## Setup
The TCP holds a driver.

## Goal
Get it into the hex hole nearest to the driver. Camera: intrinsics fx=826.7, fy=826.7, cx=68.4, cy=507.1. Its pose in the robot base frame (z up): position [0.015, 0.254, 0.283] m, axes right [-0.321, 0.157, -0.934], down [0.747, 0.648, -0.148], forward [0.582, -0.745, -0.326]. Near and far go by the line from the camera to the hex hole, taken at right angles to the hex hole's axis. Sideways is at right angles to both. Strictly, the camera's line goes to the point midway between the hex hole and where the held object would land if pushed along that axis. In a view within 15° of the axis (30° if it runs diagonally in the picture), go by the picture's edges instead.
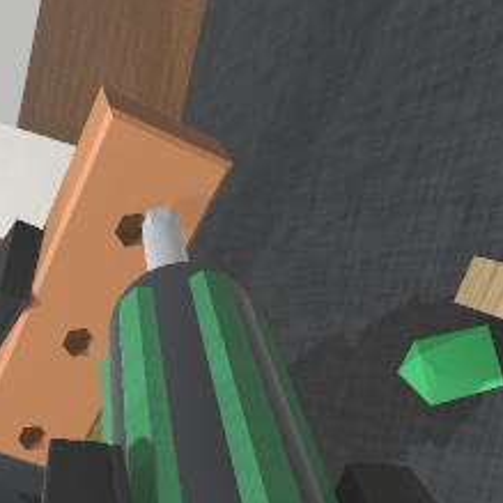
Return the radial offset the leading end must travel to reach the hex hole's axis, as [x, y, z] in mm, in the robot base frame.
[6.6, -0.3, 2.6]
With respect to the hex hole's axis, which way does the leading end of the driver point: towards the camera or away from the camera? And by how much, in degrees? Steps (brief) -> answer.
If it were straight, the driver would be seen about 22° from end-on
It's seen about 18° from end-on
Its back end leans 22 - 18 = 4° towards the camera, so its leading end points away from the camera
So: away, 4°
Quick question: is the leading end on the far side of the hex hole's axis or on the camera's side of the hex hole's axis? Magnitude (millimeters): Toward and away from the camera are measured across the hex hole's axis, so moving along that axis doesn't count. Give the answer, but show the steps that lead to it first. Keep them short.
Leading end at (160, 223), hex hole at (133, 230)
Gap along the axis ≈ 10.6 mm
Pushed straight in, it lands at (154, 207)
Its miss has a component of 13.7 px towards the camera
Scale that way ≈ 4.09 px/mm
Offset = 13.7 / 4.09 = 3.3 mm
So: camera's side, 3.3 mm
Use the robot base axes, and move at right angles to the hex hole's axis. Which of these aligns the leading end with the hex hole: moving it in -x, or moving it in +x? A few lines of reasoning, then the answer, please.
Move right ≈ -6.3 mm, along [-0.65, 0.09, -0.76]
Move away from the camera ≈ 3.4 mm, along [0.76, 0.07, -0.64]
x: -6.3 × -0.65 + 3.4 × 0.76 = 6.7 mm
So: +x
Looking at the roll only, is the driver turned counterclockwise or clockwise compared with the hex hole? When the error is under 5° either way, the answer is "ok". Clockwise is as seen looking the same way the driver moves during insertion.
ok
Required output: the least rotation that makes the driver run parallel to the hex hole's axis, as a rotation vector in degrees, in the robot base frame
[-5, 0, -1]
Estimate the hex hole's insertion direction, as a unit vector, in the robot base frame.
[0.00, -0.99, -0.11]
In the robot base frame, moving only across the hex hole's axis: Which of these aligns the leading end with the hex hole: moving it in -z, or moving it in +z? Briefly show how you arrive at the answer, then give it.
Move right ≈ -6.3 mm, along [-0.65, 0.09, -0.76]
Move away from the camera ≈ 3.4 mm, along [0.76, 0.07, -0.64]
z: -6.3 × -0.76 + 3.4 × -0.64 = 2.6 mm
So: +z
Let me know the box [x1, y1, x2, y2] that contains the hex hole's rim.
[115, 213, 151, 247]
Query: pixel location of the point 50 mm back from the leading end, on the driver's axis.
(177, 314)
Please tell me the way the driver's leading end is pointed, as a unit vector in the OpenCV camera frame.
[0.03, -0.60, 0.80]
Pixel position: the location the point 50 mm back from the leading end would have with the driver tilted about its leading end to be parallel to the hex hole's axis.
(197, 324)
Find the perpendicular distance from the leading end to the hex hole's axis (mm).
7.1 mm
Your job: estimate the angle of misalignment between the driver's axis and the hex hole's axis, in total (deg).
5°
